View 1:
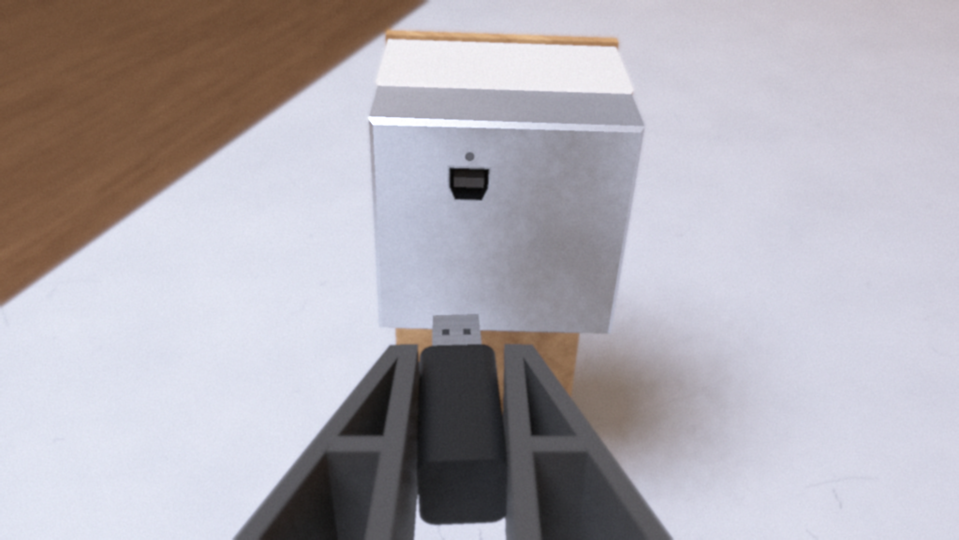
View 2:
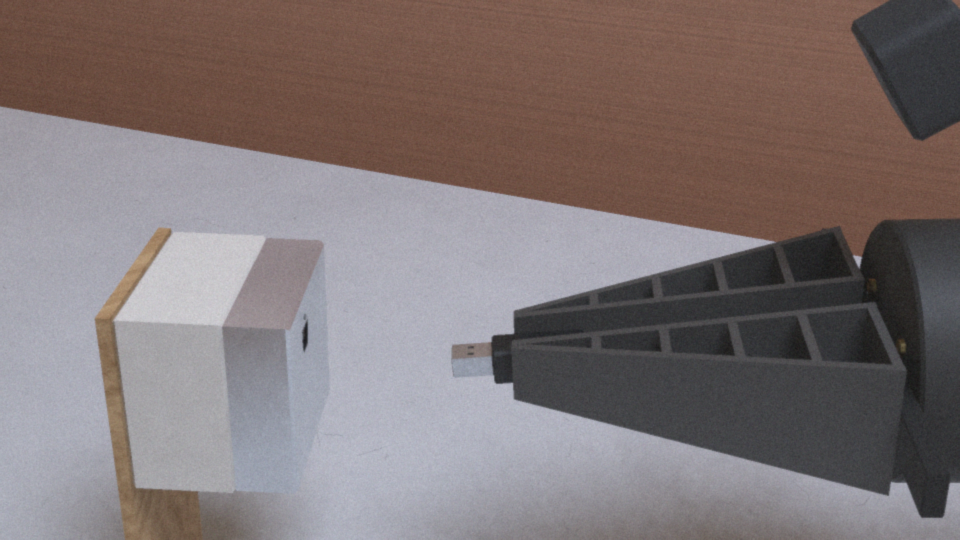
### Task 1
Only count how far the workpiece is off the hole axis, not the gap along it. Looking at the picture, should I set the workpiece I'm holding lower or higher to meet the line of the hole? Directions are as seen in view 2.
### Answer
higher

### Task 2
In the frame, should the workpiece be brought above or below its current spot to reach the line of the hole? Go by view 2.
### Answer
Above

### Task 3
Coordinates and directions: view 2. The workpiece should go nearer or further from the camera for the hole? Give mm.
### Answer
Nearer, 1 mm.

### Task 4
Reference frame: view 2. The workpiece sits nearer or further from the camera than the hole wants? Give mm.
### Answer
Further, 1 mm.

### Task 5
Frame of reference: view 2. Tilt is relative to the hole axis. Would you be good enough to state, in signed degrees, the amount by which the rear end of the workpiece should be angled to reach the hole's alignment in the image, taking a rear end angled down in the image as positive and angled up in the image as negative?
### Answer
+6.6°
